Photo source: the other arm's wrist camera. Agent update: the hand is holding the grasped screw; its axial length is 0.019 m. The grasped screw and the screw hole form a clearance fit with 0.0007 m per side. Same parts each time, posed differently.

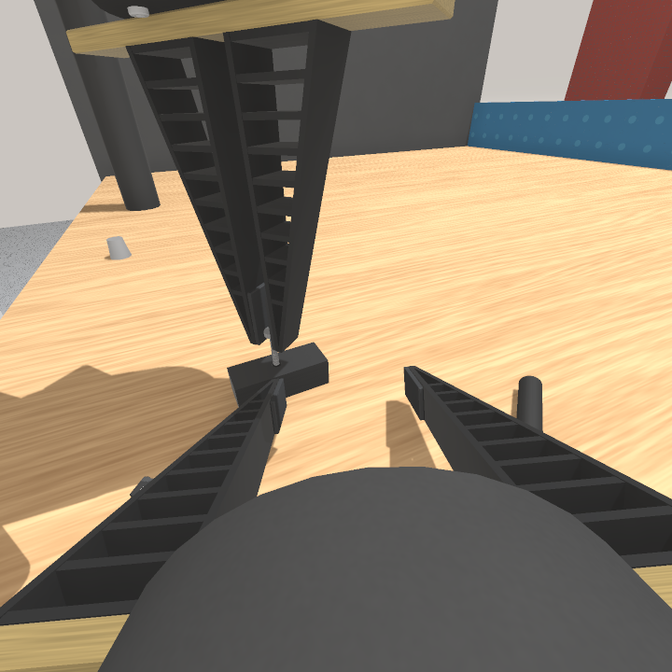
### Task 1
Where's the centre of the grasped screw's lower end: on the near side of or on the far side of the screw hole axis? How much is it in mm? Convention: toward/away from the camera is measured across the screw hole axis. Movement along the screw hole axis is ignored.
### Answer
far side, 0.2 mm
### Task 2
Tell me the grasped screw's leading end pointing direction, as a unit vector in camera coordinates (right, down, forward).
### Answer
[0.02, 0.83, 0.55]

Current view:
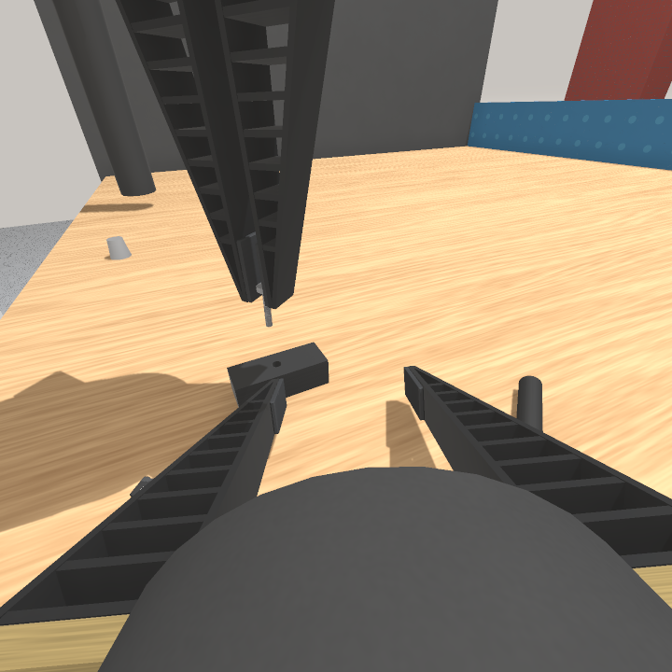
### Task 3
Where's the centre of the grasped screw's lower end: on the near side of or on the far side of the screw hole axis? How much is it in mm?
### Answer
near side, 0.8 mm
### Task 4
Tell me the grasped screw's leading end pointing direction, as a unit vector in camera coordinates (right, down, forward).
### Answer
[0.00, 0.85, 0.52]
